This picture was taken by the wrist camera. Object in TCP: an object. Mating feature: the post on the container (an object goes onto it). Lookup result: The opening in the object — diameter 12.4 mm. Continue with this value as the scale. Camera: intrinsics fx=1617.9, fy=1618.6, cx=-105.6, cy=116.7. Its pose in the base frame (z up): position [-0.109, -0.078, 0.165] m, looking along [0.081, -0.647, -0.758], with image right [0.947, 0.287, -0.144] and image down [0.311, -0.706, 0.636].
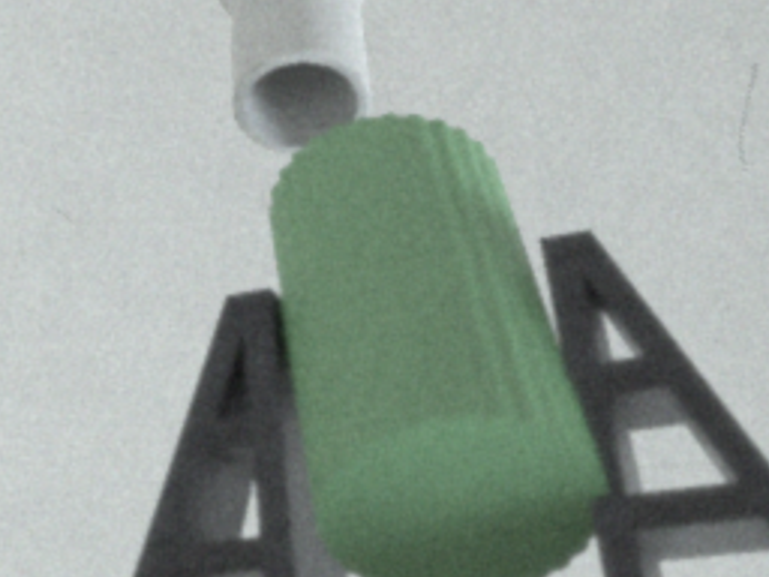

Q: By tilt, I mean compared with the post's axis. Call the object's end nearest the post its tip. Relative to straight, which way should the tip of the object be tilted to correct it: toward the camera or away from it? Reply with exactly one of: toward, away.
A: toward

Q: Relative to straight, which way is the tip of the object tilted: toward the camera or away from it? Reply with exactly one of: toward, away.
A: away

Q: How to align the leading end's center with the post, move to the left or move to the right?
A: Left

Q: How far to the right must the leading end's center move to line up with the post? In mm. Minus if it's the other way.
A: -5.4

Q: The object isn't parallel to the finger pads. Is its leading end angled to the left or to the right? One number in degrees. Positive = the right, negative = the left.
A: -8

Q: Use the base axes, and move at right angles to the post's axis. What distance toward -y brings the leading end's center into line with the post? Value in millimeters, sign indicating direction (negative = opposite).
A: +2.2

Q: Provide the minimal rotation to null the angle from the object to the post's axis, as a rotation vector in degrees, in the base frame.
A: [4, -2, 0]

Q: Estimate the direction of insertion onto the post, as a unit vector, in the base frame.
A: [0.00, 0.00, -1.00]

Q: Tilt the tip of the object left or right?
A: Right

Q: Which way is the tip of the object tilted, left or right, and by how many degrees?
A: Left, 4 degrees

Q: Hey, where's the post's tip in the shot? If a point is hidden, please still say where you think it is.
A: [301, 105]

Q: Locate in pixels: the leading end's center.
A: [384, 204]

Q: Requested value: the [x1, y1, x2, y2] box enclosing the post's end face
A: [233, 52, 371, 156]

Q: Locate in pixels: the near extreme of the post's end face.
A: [295, 52]

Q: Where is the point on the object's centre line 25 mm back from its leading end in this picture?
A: [447, 463]

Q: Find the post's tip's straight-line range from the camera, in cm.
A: 13.3 cm

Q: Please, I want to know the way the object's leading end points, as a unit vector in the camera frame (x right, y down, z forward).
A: [0.09, -0.59, 0.80]

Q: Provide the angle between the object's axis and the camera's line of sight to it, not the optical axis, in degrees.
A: 41°

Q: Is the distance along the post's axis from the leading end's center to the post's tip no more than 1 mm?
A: No

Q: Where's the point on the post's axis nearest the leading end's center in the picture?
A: [308, 203]

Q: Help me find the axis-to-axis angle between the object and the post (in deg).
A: 5°
